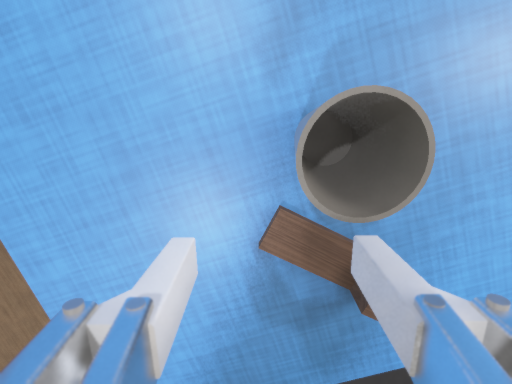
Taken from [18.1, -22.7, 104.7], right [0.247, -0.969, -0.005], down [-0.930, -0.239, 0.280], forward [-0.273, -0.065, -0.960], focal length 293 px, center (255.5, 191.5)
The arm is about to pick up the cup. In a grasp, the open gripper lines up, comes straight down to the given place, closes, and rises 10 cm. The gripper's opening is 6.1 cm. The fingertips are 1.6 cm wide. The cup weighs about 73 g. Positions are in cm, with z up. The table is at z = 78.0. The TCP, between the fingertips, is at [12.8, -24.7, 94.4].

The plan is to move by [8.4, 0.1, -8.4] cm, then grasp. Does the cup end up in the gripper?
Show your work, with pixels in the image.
Open fingertips: [251, 62] and [354, 60]
Their height above the table: 7.9 cm
Way in: clear.
Between the pads: nothing. They close 0.7 cm to the side of it.
Answer: No

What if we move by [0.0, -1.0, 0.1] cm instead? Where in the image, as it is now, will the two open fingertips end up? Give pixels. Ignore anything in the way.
[221, 264] and [377, 262]

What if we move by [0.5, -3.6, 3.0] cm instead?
[296, 319] and [502, 317]

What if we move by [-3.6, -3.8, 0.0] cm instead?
[265, 348] and [406, 347]

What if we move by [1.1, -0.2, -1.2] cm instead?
[212, 221] and [357, 219]
